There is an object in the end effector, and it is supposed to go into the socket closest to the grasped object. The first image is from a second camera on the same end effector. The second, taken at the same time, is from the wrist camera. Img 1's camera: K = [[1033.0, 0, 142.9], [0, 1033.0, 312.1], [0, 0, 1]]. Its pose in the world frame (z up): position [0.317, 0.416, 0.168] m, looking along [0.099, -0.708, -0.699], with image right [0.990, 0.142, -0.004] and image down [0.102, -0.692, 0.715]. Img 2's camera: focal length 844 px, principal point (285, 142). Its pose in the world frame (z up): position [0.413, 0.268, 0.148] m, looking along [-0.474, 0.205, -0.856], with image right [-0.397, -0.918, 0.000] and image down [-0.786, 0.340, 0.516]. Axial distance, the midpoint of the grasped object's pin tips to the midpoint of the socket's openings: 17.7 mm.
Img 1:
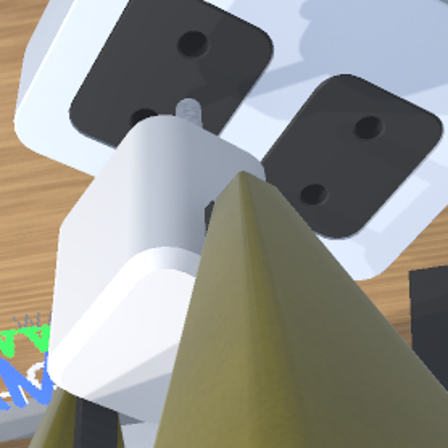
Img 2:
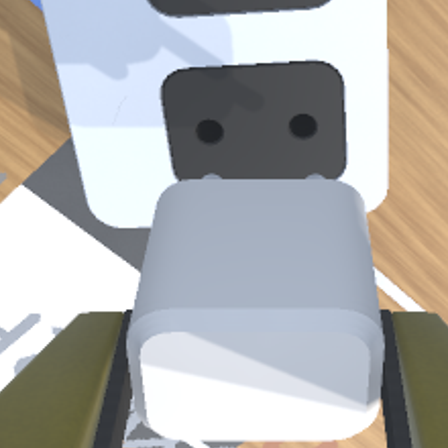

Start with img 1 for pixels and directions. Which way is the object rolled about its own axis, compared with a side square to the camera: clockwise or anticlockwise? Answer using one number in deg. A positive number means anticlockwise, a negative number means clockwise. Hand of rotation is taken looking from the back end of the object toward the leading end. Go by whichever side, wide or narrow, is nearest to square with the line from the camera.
-32.7
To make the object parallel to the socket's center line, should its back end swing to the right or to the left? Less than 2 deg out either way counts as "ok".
ok
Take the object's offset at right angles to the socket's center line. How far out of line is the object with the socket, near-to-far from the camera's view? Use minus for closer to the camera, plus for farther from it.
+1.1 mm
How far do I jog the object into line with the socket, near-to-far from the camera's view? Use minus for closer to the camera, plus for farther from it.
-1.1 mm
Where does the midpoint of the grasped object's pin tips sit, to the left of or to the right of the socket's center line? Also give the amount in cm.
left, 0.20 cm
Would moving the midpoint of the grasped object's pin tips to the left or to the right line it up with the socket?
right
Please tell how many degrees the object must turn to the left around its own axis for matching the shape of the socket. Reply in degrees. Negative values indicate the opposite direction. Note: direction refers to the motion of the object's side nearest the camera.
3.9
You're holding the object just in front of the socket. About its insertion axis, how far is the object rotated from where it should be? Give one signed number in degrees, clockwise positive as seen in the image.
+3.9°
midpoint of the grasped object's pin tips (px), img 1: (159, 145)
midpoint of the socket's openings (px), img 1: (168, 84)
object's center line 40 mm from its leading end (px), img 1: (160, 304)
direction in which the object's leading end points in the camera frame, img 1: [0.00, -0.71, 0.70]
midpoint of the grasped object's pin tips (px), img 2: (263, 182)
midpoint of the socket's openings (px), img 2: (255, 129)
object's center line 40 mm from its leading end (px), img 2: (257, 336)
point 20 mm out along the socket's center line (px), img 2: (252, 184)
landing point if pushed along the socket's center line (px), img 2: (265, 134)
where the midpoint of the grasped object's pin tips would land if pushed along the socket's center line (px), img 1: (158, 89)
